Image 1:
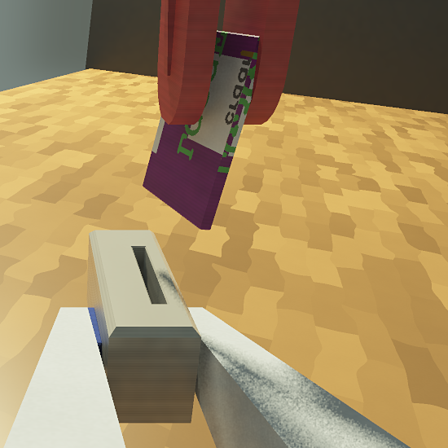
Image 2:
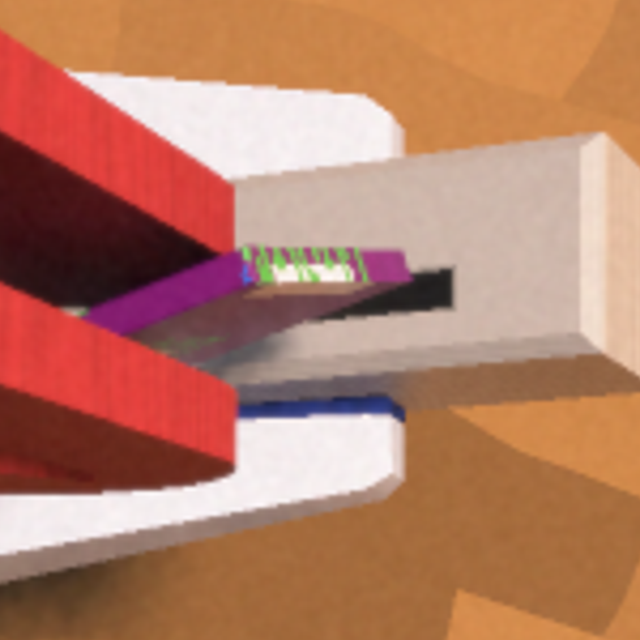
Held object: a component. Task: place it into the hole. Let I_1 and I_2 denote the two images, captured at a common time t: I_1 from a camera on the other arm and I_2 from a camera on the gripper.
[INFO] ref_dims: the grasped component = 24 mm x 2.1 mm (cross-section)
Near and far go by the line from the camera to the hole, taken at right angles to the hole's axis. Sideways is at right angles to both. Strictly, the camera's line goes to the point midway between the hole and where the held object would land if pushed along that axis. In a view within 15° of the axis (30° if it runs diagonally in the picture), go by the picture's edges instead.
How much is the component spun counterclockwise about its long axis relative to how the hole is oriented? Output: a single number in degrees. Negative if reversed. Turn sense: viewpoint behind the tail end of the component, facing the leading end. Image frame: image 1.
15
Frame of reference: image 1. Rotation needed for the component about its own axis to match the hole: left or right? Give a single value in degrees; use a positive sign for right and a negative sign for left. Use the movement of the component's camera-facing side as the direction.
-15
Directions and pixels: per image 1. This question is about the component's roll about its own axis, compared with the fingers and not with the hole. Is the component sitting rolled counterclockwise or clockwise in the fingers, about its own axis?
counterclockwise
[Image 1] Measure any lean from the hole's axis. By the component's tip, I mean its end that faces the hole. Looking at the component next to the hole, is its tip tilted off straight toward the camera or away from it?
Its tip is tilted off toward the camera.
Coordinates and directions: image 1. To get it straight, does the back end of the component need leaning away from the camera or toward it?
Toward the camera
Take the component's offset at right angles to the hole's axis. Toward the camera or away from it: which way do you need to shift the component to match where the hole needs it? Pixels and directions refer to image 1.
Toward
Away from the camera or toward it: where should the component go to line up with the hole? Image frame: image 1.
Toward it
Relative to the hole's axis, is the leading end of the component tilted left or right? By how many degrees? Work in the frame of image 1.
left, 10 degrees
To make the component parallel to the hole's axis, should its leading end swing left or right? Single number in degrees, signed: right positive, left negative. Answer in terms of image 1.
10
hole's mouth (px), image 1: [148, 272]
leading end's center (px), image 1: [173, 206]
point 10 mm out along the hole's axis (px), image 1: [151, 224]
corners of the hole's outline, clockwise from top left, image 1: [132, 246], [145, 246], [167, 303], [152, 303]
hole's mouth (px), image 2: [286, 304]
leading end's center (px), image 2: [245, 328]
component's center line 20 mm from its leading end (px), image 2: [137, 335]
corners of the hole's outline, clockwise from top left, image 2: [130, 301], [450, 267], [450, 307], [131, 339]
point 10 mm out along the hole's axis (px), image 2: [233, 278]
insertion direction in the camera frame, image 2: [0.43, -0.04, 0.90]
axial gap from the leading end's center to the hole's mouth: 12.9 mm
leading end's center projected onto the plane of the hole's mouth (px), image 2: [312, 359]
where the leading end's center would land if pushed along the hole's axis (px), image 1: [167, 267]
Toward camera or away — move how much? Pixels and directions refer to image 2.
3.7 mm away from the camera.
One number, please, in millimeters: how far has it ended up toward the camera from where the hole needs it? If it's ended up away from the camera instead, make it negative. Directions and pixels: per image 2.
+3.7 mm
